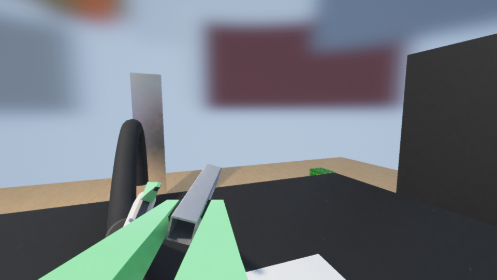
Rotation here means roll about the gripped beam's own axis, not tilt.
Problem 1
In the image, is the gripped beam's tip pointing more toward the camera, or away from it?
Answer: away

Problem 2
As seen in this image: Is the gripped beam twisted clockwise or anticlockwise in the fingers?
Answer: clockwise

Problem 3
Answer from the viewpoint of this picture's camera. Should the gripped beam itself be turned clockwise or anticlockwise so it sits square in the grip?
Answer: anticlockwise

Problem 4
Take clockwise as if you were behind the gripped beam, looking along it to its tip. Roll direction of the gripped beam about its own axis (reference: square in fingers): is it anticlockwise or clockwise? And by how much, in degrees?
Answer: 15.9° clockwise
